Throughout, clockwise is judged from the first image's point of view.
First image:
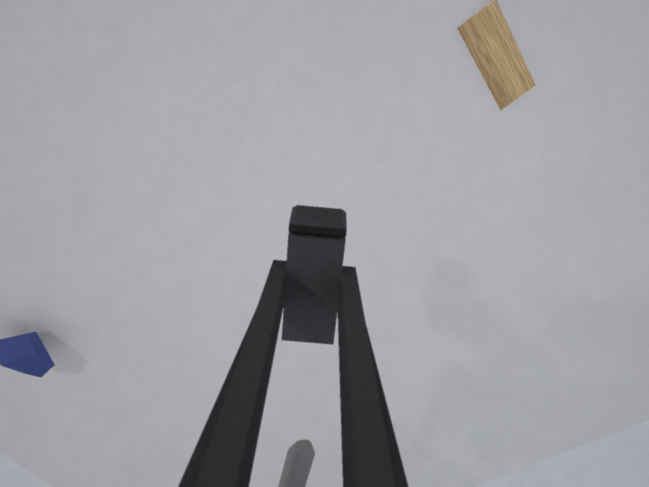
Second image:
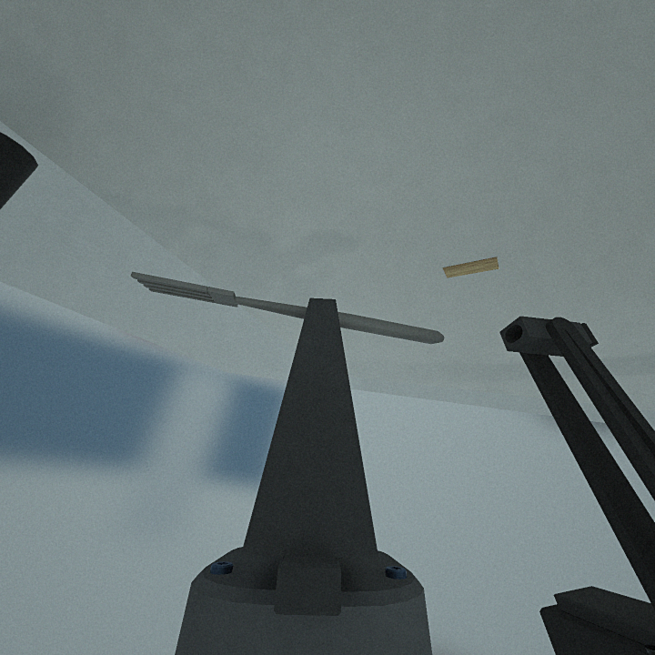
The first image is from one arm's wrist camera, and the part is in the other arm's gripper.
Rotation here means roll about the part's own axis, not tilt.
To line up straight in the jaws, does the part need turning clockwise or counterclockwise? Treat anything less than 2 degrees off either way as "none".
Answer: Clockwise
